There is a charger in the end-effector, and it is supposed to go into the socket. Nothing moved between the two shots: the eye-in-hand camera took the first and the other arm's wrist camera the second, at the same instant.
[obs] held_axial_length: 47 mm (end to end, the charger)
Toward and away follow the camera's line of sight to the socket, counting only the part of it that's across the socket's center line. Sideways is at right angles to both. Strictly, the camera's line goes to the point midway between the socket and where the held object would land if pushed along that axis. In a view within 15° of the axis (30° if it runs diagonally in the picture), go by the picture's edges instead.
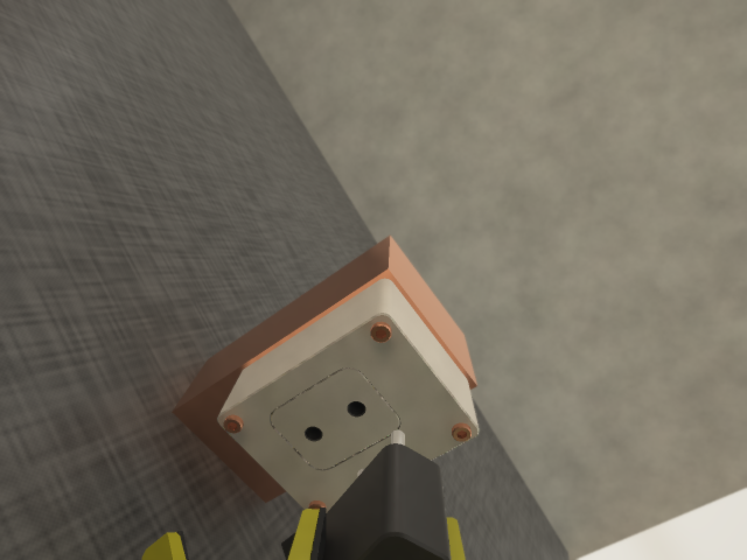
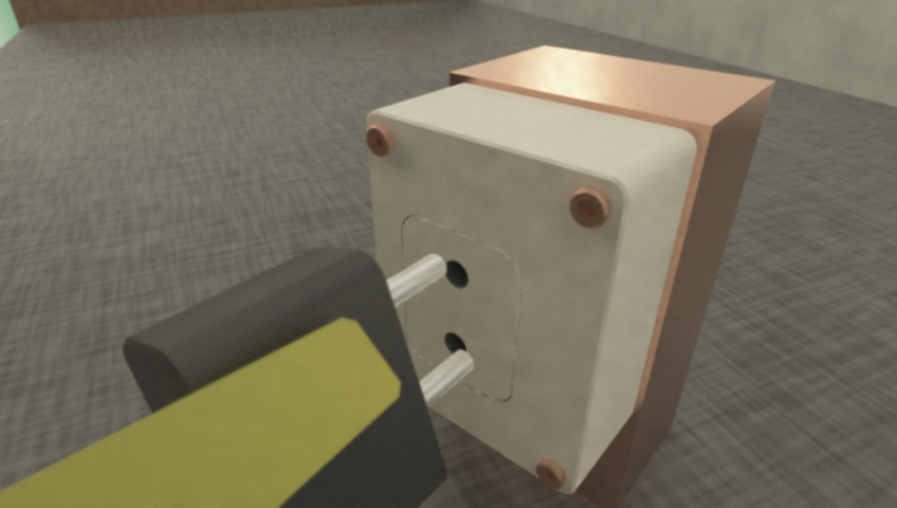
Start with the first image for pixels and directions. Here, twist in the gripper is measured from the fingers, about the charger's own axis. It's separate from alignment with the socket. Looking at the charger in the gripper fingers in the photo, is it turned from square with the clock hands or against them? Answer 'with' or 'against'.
with

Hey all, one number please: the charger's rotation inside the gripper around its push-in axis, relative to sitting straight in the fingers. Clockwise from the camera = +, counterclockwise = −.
32°

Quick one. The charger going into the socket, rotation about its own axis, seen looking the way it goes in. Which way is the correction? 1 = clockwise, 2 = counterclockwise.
1

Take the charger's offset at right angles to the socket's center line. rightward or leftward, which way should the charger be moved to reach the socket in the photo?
leftward

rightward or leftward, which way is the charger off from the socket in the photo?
rightward
